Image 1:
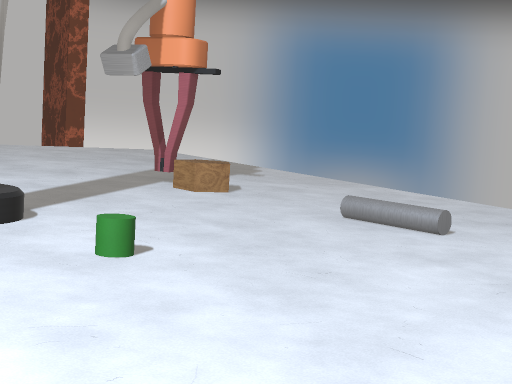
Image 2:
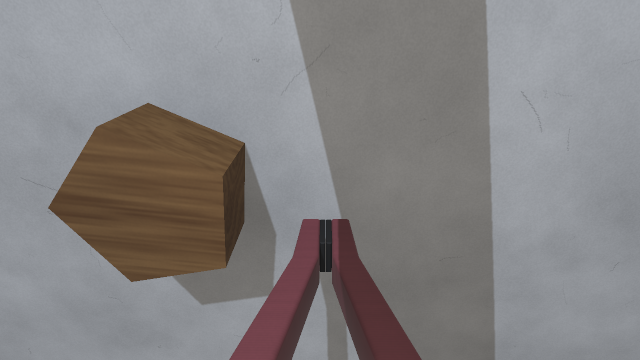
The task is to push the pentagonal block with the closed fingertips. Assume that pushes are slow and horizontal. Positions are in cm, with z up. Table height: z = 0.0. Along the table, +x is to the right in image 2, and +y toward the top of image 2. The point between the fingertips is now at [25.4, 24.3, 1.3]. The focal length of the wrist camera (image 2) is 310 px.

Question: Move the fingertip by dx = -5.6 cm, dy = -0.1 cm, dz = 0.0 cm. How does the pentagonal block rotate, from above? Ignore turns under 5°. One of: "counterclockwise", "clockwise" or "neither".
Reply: clockwise
